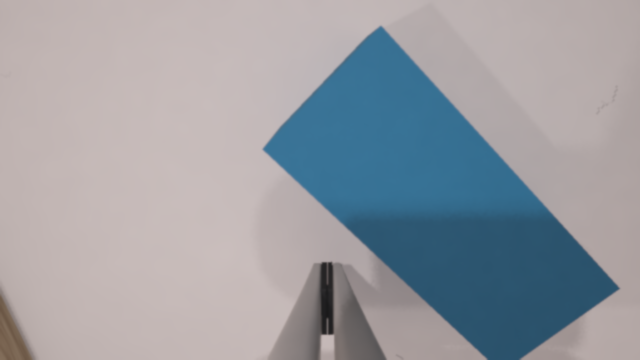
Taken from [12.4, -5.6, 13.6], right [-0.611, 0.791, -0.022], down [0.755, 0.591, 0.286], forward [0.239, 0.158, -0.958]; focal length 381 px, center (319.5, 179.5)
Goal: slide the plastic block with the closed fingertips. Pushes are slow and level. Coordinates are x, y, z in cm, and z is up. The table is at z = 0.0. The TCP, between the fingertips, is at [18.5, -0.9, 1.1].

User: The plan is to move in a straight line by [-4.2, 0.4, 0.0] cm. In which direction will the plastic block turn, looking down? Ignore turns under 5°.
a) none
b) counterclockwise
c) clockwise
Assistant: a

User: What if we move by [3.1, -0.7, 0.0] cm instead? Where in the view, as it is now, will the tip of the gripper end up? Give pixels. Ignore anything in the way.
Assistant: [263, 328]
